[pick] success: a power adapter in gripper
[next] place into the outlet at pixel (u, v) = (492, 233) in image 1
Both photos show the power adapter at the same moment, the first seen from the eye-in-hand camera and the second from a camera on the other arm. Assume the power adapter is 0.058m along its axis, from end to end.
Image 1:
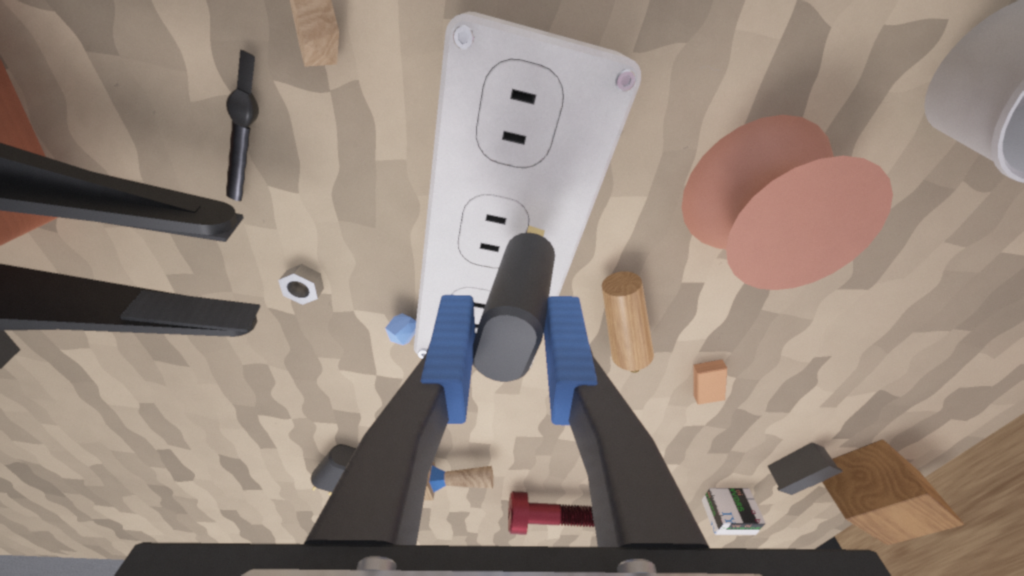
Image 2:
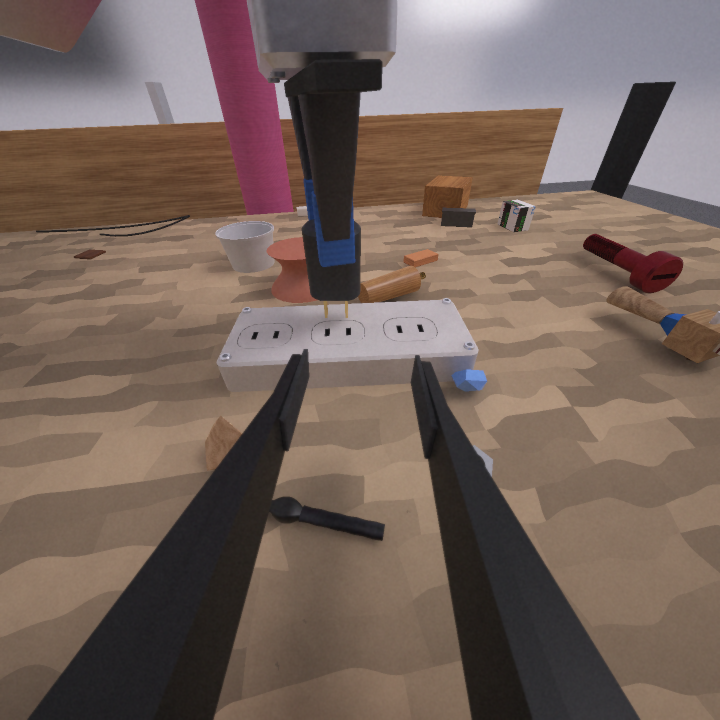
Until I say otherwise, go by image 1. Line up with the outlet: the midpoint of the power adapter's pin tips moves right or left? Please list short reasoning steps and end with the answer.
Leading end at [531, 242], outlet at [492, 233]
Gap along the axis ≈ 2.4 mm
Pushed straight in, it lands at [531, 239]
Its miss has a component of 38.8 px right
Scale that way ≈ 2.56 px/mm
Offset = 38.8 / 2.56 = 15.2 mm
=> left
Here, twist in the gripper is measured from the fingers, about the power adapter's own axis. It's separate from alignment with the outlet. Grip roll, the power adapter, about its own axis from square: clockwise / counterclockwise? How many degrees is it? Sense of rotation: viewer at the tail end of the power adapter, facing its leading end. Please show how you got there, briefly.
Across its leading end, its midline runs from [524, 240] to [539, 245]
Square in the fingers, that would run from [523, 242] to [539, 243]
So it's rolled about 14° clockwise
=> clockwise, 14°
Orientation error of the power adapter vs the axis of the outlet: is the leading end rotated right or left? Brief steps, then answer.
Leading end at [531, 242]
50 mm back along its center line: [509, 330]
If it were straight, that would be at [538, 333]
The difference has a component of 29.0 px left
At about 3.52 px/mm, that's 29.0 / 3.52 = 8.2 mm
Its tail end leans asin(8.2 / 50) = 9° that way, so its leading end points right
=> right
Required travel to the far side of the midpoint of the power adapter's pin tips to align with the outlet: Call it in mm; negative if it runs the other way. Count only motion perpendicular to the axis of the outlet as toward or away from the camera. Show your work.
Image 1: leading end at [531, 242], outlet at [492, 233]
Image 2: leading end at [336, 315], outlet at [337, 331]
Let g be the gap along the axis, d the offset away from image 1's camera, and s the offset to the right in image 1
s ≈ 15.2 mm
In image 1 it looks 2.0 mm out along the axis: 0.49 g + 0.87 d - 0.09 s = 2.0
In image 2 it looks 10.7 mm out along the axis: 0.82 g + 0.09 d + 0.56 s = 10.7
Solving: g = 2.4 mm, d = 2.5 mm
=> -2.5
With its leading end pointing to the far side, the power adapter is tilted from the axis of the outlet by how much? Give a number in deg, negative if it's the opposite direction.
0
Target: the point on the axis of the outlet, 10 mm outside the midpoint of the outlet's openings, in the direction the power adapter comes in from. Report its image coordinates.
[491, 247]
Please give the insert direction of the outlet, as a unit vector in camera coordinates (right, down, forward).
[0.00, -0.61, 0.79]
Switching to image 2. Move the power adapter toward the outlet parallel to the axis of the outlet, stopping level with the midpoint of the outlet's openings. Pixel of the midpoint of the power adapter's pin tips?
[336, 318]
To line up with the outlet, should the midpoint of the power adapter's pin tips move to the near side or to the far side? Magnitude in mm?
near side, 15.4 mm
